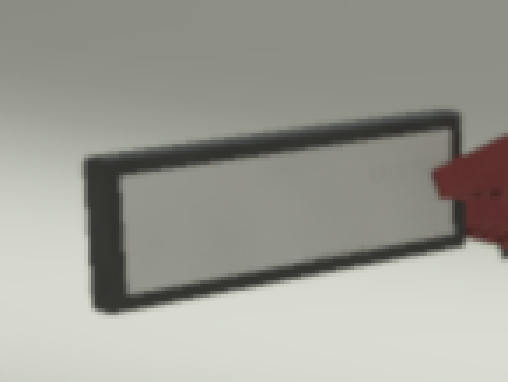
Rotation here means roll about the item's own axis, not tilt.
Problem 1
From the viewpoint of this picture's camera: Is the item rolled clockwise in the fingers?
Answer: Yes
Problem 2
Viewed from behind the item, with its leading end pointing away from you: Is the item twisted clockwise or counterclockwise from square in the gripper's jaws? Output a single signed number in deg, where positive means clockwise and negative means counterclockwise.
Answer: -30.3
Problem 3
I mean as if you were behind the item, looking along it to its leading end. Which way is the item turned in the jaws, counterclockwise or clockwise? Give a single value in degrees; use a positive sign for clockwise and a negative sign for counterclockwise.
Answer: -30.3
